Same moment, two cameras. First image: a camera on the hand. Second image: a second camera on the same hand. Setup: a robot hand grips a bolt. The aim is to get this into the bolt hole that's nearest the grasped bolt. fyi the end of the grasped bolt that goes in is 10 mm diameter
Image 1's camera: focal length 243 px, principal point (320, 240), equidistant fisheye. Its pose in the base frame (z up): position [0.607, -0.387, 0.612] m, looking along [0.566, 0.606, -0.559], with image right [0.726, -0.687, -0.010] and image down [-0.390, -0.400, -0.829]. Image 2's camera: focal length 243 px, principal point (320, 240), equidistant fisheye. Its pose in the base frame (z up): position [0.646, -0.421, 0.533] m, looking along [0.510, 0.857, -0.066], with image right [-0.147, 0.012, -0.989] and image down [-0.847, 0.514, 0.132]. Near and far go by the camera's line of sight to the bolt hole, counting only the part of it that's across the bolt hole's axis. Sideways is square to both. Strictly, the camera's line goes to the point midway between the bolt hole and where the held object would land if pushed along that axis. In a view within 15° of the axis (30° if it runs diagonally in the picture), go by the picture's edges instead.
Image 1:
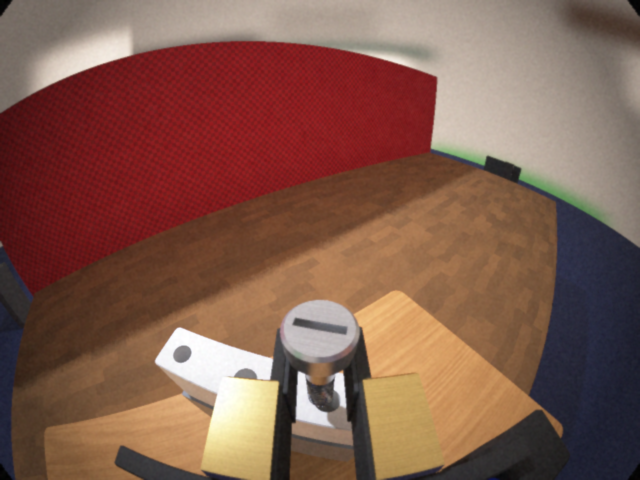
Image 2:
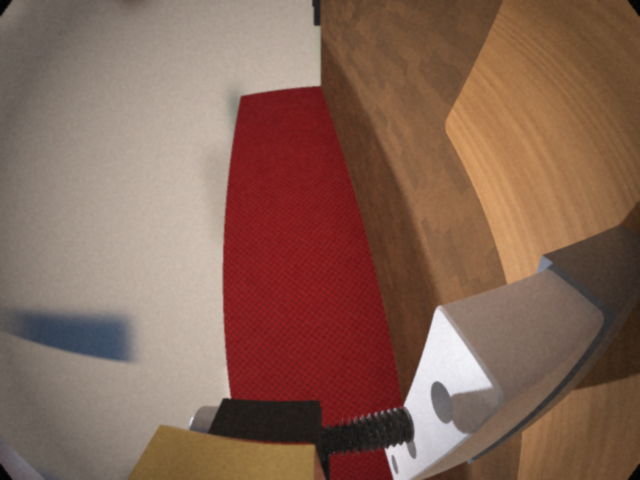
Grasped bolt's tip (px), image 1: (320, 396)
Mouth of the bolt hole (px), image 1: (327, 400)
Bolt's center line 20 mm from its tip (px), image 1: (320, 376)
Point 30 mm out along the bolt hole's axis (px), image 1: (328, 372)
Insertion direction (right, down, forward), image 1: [0.01, 0.83, 0.56]
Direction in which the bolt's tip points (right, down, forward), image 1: [0.00, 0.84, 0.54]
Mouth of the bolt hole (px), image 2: (441, 402)
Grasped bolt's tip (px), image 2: (407, 423)
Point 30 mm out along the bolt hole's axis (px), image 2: (314, 433)
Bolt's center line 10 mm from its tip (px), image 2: (366, 434)
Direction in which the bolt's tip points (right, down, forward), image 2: [0.99, -0.12, 0.05]
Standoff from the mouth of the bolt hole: 8.7 mm
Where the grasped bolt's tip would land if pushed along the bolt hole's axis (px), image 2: (440, 412)
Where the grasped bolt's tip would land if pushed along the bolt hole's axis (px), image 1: (320, 402)

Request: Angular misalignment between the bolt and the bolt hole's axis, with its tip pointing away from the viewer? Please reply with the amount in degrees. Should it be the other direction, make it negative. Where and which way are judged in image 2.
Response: -0.2
